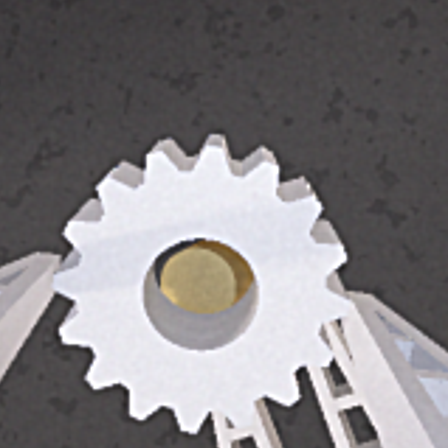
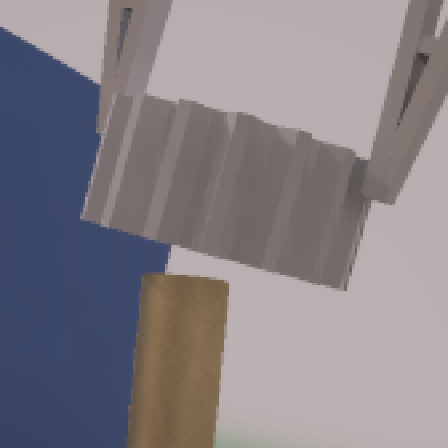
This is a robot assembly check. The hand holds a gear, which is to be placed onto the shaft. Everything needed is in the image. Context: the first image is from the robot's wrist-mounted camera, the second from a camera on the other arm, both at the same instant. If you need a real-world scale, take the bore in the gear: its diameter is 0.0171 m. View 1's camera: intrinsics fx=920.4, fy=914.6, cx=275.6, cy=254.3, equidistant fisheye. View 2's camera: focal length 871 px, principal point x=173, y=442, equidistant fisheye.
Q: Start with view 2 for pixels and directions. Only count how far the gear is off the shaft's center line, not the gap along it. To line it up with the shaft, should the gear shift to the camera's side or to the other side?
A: the camera's side
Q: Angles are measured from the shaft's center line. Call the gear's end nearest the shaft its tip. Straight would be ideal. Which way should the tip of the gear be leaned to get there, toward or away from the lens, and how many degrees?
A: Toward the lens, 8°
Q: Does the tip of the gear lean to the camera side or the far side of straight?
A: It leans to the far side, by 8°.
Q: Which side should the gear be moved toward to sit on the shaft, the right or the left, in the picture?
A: left
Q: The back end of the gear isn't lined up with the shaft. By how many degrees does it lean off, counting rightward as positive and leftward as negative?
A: +10°
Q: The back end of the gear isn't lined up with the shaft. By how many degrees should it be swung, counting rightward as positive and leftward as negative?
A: -10°
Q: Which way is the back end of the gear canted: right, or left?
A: It's canted right.
